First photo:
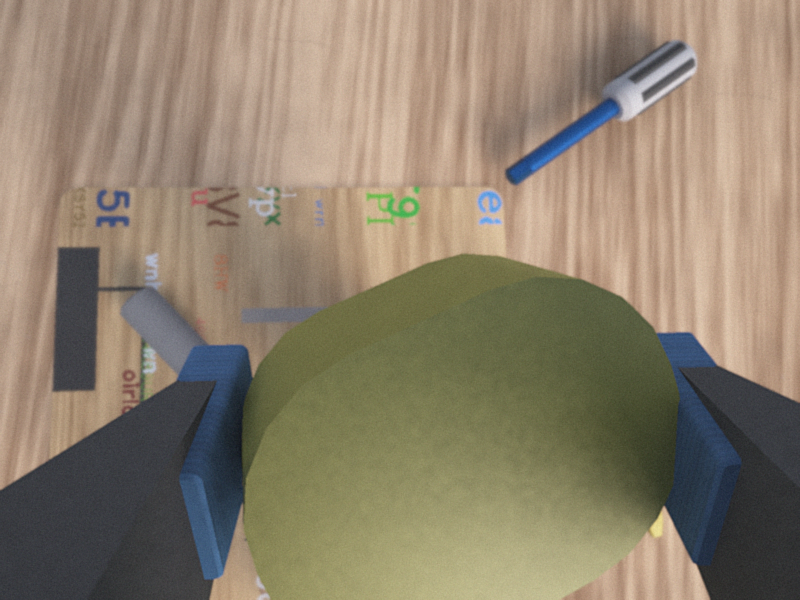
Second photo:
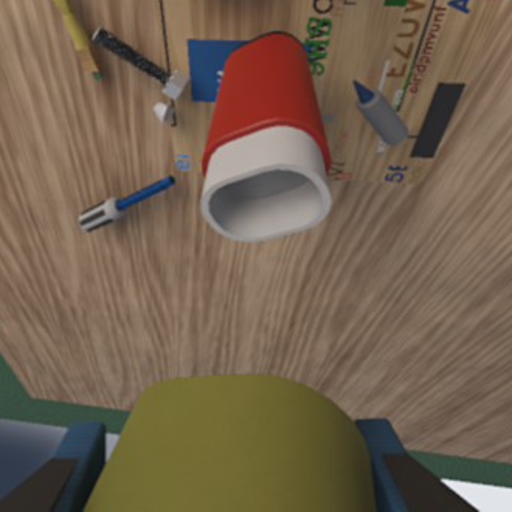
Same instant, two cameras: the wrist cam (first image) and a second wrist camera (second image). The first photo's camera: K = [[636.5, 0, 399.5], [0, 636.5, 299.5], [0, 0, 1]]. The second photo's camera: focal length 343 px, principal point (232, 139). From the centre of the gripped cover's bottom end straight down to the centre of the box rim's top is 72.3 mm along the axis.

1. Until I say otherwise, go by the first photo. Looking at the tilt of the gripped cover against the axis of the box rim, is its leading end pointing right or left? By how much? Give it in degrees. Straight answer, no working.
Left, 9°
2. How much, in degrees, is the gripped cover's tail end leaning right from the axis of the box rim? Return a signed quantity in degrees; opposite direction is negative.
9
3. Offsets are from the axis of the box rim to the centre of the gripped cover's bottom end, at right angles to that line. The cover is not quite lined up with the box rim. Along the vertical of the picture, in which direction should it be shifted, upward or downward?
Downward
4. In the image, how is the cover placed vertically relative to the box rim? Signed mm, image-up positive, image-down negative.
+2 mm
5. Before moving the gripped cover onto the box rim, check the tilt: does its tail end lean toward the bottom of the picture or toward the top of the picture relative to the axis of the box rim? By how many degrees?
Down, 17°
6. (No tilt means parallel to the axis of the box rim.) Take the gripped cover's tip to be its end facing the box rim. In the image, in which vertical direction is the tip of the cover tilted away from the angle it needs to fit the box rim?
Up
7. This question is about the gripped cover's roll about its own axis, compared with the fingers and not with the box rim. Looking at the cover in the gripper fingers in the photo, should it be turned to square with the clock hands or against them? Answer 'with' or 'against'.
with
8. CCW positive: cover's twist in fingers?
+20°
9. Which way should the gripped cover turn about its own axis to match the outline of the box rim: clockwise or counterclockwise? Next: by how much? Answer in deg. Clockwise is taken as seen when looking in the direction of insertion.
Counterclockwise, 4°
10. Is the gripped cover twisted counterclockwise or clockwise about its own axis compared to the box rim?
Clockwise
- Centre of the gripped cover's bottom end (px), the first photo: (423, 407)
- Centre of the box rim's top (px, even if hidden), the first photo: (373, 406)
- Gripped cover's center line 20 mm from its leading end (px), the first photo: (467, 460)
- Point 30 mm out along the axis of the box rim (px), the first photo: (380, 411)
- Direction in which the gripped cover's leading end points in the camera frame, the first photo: [-0.25, -0.18, 0.95]
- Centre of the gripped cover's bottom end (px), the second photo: (243, 444)
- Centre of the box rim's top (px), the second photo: (264, 206)
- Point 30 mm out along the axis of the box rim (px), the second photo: (263, 275)
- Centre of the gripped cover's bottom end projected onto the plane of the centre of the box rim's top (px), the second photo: (253, 210)
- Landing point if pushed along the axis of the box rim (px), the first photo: (388, 397)
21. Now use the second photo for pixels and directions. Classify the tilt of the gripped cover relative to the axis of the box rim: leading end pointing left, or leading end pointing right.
Right
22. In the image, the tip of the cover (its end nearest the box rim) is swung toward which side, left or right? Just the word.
right
